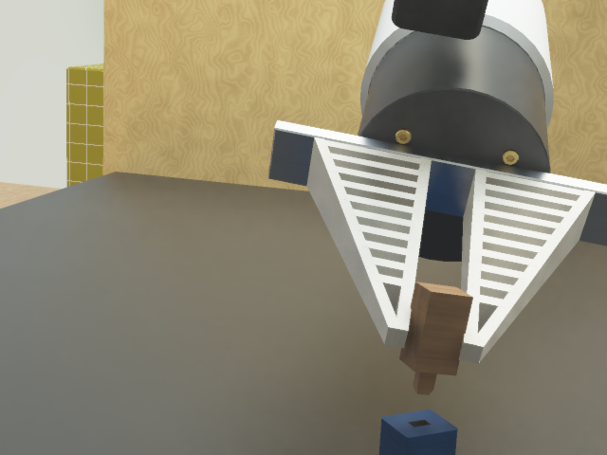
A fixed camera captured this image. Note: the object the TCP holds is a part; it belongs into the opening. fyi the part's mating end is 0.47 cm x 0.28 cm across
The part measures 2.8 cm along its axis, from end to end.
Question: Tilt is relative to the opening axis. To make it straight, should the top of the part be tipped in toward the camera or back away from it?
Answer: It should be tipped 6 degrees in toward the camera.
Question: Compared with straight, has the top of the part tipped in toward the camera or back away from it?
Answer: It has tipped 6 degrees back away from the camera.
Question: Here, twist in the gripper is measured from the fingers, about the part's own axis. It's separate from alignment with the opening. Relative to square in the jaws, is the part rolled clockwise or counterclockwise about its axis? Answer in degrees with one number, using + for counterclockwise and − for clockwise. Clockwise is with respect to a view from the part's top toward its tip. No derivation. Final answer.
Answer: +22
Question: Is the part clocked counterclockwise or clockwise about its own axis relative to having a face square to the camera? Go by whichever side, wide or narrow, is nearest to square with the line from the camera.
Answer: Counterclockwise
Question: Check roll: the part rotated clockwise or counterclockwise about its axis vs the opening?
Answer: Clockwise
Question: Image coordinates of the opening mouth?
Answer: (419, 423)
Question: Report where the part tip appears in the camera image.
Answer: (421, 393)
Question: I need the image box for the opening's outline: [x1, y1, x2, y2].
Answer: [408, 419, 430, 426]
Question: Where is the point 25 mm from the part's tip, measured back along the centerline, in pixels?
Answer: (441, 299)
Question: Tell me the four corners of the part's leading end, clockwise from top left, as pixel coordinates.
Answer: (414, 391), (425, 392), (428, 395), (417, 394)
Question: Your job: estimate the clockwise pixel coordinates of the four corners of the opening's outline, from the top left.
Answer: (408, 422), (424, 419), (430, 424), (414, 426)
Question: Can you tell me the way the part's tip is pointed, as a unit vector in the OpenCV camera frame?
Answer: [-0.19, 0.97, 0.14]
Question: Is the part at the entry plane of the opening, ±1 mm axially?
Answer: No
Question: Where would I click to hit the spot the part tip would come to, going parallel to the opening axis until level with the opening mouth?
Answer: (419, 423)
